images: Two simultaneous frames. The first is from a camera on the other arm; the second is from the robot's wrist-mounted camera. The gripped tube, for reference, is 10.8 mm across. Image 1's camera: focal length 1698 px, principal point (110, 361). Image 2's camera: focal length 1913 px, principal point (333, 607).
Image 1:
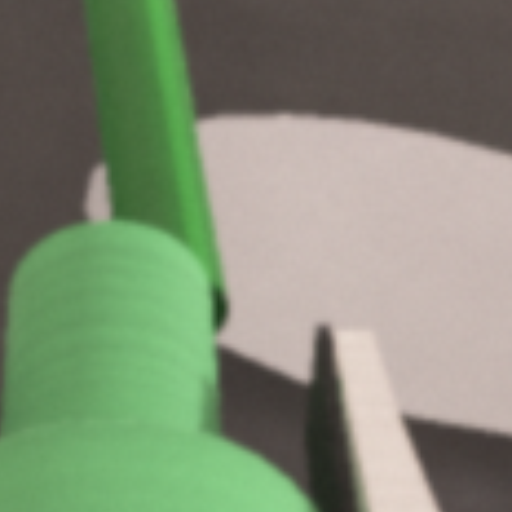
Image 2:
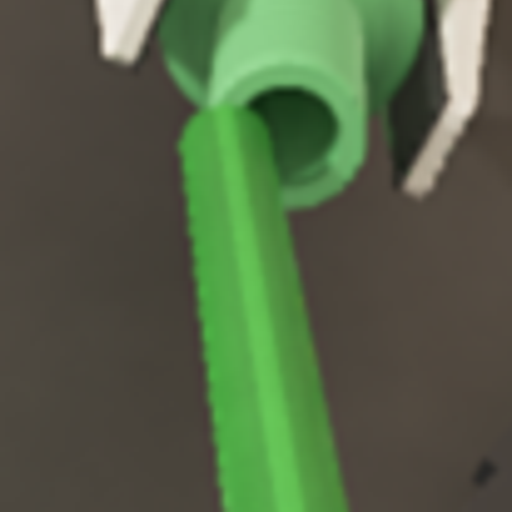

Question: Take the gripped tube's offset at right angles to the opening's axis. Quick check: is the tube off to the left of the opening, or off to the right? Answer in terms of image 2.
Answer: It's off to the left.
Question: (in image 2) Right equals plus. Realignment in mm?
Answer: 7 mm
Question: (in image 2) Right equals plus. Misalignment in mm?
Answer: -7 mm
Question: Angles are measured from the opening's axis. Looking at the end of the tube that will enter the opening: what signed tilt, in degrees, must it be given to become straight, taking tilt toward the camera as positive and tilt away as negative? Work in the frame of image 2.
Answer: 2°
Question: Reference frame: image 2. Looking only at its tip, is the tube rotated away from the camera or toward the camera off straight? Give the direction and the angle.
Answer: Away from the camera, 2°
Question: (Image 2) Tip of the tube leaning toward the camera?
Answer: No
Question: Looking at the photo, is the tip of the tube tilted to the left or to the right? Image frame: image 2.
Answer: To the left.
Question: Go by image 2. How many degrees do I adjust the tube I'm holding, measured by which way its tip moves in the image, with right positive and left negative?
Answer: 6°
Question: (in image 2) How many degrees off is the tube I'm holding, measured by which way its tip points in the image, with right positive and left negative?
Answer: -6°
